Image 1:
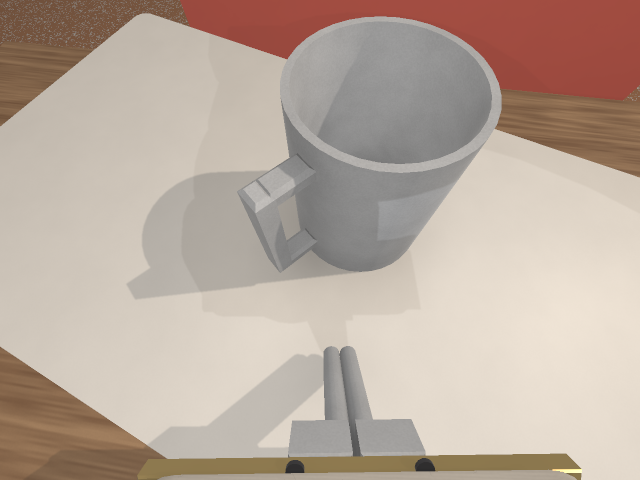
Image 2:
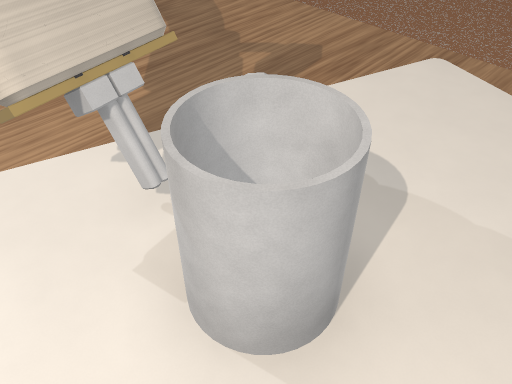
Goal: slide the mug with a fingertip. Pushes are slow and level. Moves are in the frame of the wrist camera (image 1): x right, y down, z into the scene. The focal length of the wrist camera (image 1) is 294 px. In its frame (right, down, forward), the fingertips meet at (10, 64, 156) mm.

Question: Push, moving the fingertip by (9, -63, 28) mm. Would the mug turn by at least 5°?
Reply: No
